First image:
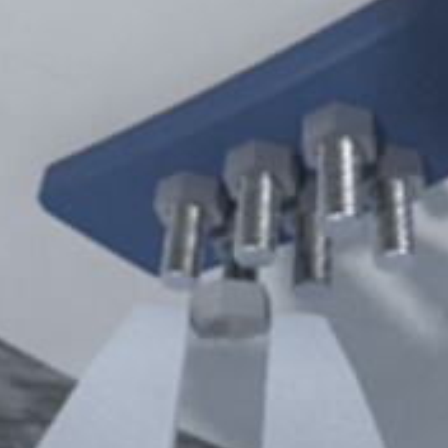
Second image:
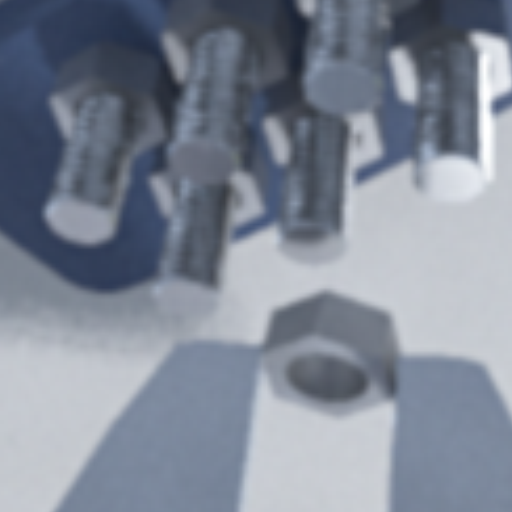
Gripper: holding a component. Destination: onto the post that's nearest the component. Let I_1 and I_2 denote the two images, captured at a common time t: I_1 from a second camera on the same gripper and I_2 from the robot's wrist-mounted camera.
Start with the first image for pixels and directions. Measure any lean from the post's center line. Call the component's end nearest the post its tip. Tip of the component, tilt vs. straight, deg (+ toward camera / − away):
4°
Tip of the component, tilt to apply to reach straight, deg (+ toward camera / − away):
-4°
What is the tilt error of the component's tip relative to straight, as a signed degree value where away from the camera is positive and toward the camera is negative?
-4°
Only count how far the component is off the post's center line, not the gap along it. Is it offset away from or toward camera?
Toward
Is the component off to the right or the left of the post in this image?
The left
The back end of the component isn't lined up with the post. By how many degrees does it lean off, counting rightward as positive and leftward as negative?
+6°
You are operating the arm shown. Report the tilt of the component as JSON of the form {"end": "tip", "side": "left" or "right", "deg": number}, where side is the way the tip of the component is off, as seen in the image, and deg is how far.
{"end": "tip", "side": "left", "deg": 6}
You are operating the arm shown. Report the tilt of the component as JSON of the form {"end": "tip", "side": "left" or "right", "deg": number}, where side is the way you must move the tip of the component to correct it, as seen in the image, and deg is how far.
{"end": "tip", "side": "right", "deg": 6}
